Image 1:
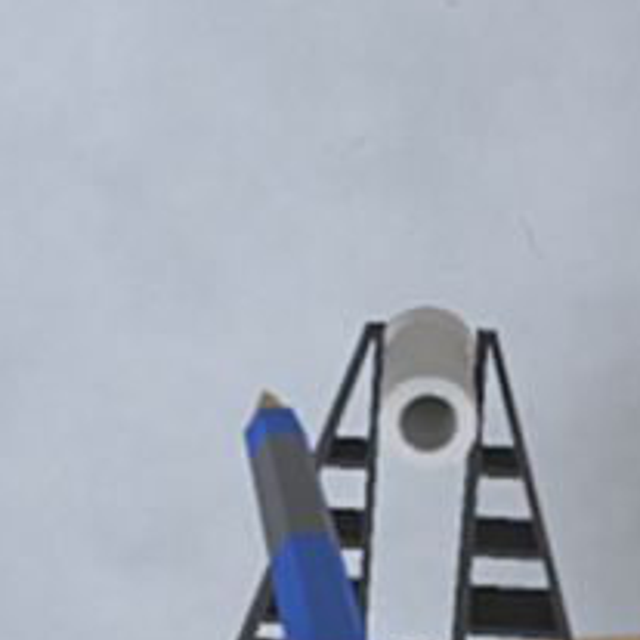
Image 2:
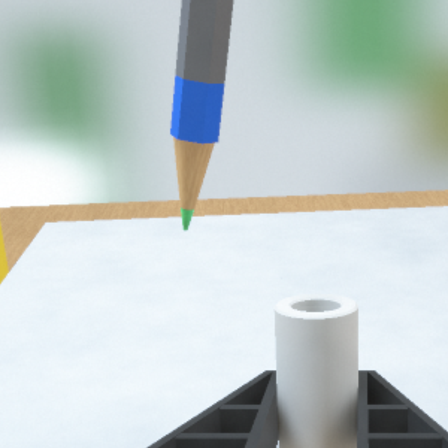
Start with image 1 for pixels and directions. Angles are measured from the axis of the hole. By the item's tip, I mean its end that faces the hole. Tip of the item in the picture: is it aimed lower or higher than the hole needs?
higher

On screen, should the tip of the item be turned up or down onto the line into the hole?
down

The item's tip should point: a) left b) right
b

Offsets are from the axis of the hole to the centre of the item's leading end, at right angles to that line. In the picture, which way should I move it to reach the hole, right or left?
right

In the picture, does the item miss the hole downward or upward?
It misses upward in the picture.

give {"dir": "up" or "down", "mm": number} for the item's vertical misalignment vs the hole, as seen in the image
{"dir": "up", "mm": 7.8}

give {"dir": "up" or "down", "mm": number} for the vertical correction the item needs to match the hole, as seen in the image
{"dir": "down", "mm": 7.8}
